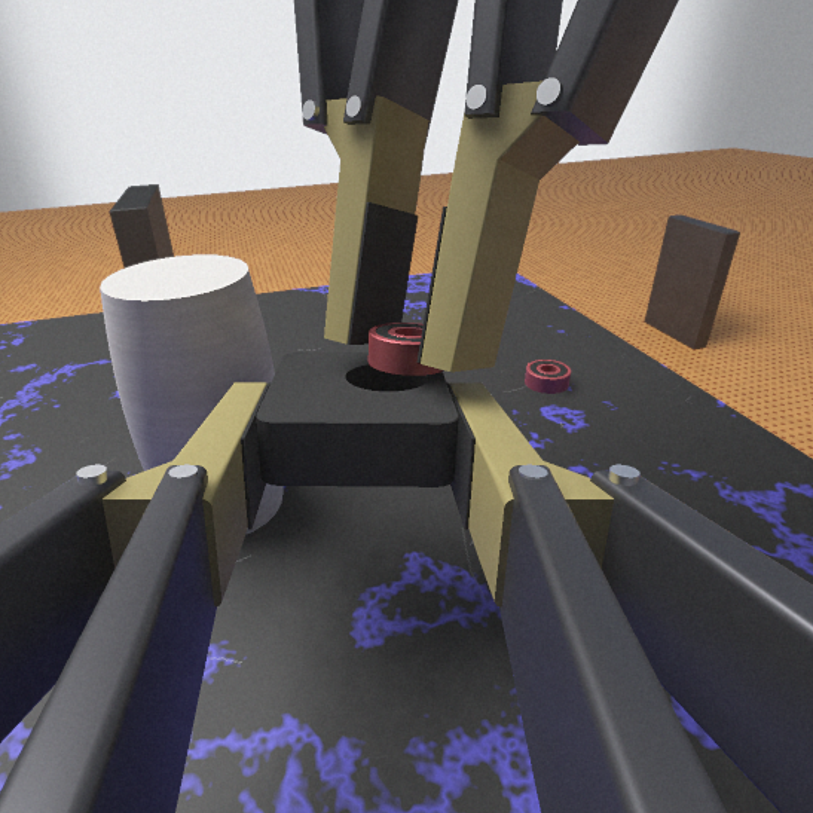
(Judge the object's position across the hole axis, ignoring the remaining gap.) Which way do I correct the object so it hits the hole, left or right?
left

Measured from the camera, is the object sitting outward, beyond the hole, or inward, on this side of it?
Outward
